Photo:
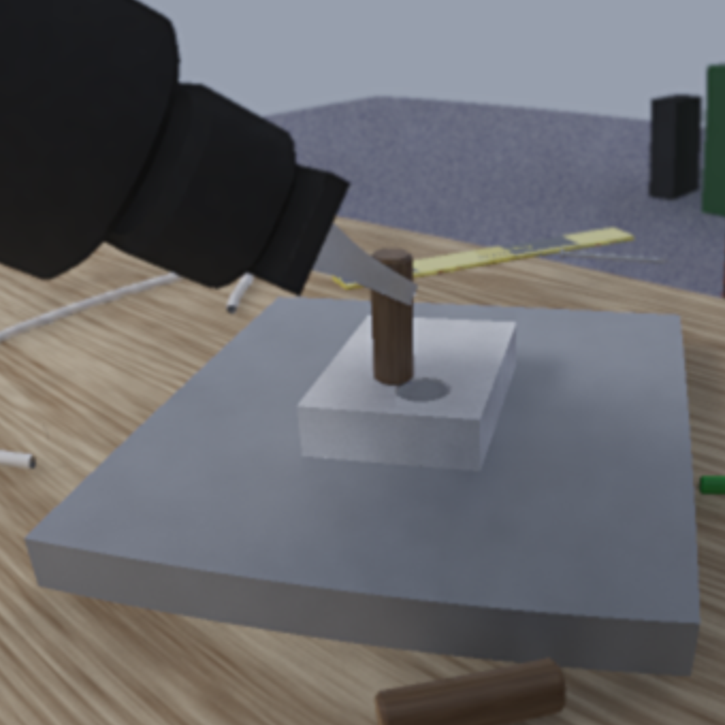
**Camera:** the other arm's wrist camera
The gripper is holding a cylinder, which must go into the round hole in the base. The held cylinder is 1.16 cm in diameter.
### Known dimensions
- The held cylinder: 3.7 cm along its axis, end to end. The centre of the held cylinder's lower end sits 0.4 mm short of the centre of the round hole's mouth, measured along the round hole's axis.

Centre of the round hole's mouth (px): (422, 389)
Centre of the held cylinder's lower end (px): (393, 378)
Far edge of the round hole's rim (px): (422, 378)
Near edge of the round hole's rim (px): (423, 400)
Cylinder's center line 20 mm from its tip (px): (392, 311)
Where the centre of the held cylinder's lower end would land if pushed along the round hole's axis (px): (393, 379)

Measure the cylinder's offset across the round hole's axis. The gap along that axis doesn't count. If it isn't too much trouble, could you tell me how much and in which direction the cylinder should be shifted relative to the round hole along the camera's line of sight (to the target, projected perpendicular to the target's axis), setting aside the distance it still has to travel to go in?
7.5 mm toward the camera

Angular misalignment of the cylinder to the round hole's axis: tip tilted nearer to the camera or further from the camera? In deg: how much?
2° further

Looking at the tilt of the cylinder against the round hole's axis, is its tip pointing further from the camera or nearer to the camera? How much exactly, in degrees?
2° further
